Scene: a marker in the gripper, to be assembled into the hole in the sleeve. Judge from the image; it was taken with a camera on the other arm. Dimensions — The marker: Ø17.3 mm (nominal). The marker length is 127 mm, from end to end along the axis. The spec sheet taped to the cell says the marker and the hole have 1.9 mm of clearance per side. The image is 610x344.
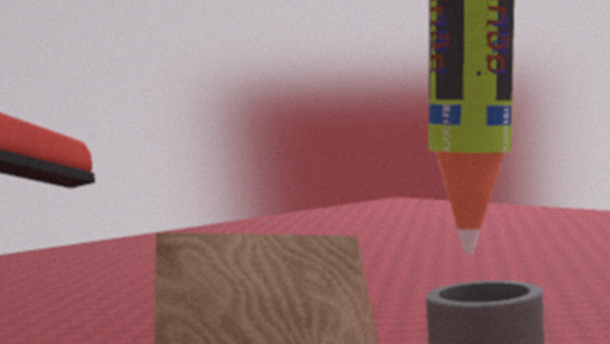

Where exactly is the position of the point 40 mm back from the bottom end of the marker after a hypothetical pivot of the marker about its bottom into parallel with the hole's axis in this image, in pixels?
(459, 60)
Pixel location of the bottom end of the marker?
(468, 253)
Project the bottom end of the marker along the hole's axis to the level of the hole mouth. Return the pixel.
(471, 301)
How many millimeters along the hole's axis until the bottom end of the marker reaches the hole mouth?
10.6 mm
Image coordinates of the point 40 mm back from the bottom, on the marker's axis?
(471, 59)
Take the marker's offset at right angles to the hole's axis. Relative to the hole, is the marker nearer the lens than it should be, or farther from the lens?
Nearer
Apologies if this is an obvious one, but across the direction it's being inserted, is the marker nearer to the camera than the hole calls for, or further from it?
nearer
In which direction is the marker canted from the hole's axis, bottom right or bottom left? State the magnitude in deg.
Left, 3.5°
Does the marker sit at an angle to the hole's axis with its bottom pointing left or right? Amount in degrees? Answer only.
Left, 3.5°
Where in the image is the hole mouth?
(484, 292)
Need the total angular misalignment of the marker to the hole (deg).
3.5°
